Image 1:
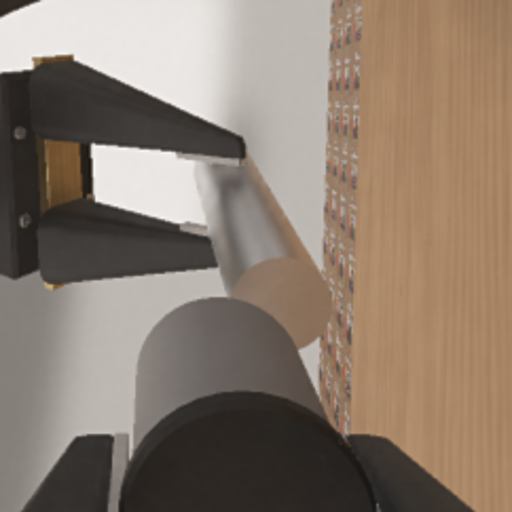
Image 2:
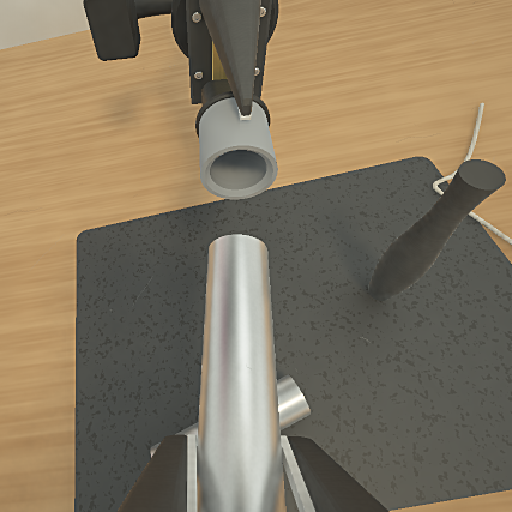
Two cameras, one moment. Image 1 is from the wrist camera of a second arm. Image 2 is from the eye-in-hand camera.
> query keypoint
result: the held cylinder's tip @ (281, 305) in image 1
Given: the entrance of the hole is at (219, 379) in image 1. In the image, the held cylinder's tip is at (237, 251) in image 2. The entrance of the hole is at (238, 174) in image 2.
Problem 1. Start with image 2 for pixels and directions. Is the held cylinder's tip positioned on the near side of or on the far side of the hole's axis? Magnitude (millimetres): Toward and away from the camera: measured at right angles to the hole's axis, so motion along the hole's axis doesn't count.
Far side, 15.5 mm
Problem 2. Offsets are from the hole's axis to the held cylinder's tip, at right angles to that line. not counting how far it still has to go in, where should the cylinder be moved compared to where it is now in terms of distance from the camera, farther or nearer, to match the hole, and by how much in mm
nearer, 15.5 mm
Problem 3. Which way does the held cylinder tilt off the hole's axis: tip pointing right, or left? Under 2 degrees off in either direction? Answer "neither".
Right
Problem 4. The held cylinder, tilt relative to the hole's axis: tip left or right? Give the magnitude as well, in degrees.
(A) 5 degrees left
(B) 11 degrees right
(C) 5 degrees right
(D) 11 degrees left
C
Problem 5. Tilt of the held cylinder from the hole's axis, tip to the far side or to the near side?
Far side
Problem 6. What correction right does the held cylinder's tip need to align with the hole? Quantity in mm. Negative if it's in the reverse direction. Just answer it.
+3.5
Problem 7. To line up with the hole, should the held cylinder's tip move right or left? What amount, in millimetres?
Right, 3.5 mm
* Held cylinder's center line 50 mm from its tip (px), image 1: (241, 213)
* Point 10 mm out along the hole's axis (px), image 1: (213, 348)
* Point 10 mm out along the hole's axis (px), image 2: (240, 194)
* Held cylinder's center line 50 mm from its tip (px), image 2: (238, 402)
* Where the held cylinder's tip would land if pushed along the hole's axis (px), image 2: (232, 201)
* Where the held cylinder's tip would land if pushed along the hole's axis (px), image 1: (310, 369)
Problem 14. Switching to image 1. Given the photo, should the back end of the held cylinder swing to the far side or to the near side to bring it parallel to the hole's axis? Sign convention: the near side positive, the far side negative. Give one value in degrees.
-5
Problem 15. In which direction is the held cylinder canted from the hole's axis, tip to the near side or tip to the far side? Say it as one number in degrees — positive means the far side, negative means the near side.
+5
